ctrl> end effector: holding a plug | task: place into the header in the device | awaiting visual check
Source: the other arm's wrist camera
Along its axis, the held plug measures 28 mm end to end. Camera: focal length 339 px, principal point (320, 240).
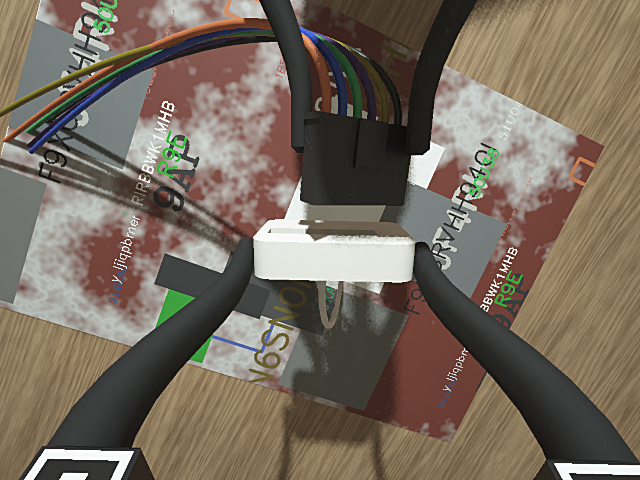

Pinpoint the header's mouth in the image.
(322, 231)
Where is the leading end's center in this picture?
(354, 203)
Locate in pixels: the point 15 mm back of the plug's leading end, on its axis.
(359, 159)
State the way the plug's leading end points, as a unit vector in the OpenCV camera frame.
[-0.09, 0.97, 0.24]
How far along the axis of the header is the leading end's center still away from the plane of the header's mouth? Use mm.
11 mm
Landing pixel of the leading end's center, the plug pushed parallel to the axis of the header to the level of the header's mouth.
(353, 234)
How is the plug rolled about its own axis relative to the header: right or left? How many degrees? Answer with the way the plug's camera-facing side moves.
32° right
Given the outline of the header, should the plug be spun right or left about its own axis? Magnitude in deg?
32° left
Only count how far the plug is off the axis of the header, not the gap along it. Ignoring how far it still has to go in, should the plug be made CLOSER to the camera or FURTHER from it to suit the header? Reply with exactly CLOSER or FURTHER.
FURTHER
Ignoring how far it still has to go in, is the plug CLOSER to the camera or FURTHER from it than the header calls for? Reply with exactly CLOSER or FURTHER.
CLOSER
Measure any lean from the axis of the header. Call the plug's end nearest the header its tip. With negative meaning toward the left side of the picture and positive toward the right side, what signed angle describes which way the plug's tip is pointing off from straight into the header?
-4°
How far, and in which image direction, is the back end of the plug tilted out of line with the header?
4° to the right
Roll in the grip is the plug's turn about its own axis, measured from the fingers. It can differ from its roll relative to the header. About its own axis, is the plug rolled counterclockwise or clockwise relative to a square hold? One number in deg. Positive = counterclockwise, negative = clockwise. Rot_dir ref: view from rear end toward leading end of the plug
32
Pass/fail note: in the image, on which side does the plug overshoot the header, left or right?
Right
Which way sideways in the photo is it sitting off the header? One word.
right
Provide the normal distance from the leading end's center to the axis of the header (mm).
12
